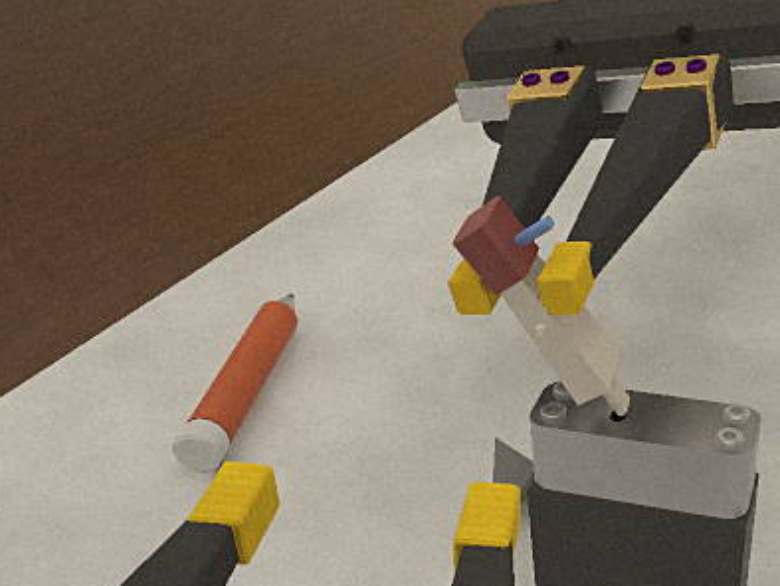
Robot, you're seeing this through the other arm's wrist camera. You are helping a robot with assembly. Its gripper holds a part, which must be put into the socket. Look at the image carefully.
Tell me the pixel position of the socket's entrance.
(619, 411)
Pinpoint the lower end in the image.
(624, 407)
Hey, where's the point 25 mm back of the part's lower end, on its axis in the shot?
(558, 323)
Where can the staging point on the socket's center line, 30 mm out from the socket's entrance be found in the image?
(618, 292)
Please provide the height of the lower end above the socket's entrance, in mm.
2.0
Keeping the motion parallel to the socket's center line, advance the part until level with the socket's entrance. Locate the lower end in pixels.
(624, 414)
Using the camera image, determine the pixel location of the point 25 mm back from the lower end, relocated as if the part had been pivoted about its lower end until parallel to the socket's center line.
(624, 307)
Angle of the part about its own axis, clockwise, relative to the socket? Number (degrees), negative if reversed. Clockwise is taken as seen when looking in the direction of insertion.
-6
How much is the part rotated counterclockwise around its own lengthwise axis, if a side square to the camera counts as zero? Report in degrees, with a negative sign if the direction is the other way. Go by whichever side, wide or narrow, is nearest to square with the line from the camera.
-29
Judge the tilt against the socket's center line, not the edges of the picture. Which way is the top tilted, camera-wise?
Away from the camera.
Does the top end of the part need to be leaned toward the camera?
Yes
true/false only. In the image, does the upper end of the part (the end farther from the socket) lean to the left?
true
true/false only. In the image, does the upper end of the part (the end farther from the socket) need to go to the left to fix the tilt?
false
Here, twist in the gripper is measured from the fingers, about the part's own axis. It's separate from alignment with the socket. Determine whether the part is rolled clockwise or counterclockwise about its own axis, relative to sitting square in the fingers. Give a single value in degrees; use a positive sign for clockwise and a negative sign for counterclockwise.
-7
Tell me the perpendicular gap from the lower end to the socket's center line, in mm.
1.5
